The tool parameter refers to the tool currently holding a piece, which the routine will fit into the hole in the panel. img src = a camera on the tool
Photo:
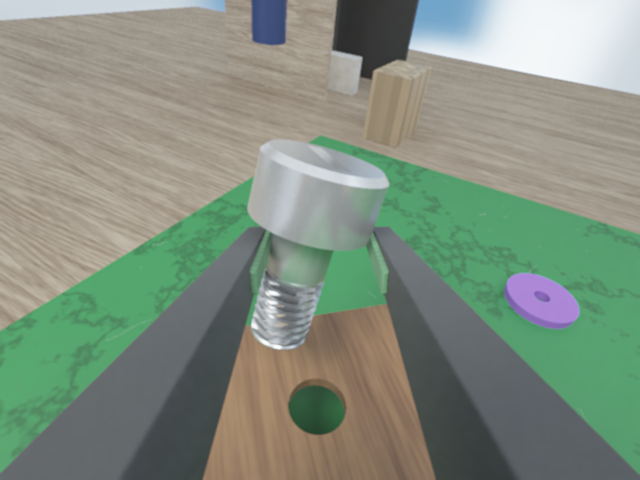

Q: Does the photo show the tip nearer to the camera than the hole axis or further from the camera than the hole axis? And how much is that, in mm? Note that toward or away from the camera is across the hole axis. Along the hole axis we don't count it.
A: Further, 14.5 mm

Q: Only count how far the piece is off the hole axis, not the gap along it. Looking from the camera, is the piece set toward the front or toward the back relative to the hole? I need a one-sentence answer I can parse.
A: It is set toward the back.

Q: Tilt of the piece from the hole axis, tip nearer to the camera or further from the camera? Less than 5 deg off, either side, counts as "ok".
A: Nearer
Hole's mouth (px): (317, 405)
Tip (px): (278, 332)
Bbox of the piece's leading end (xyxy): [252, 315, 303, 350]
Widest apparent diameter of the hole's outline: 59 px
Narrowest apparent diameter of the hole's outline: 56 px
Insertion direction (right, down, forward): [-0.09, 0.79, 0.60]
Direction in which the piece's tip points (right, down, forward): [-0.26, 0.89, 0.36]
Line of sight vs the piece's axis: 53.1 deg
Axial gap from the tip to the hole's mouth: 19.0 mm
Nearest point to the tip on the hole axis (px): (322, 373)
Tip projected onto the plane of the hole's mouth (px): (277, 364)
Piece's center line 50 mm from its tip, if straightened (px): (283, 211)
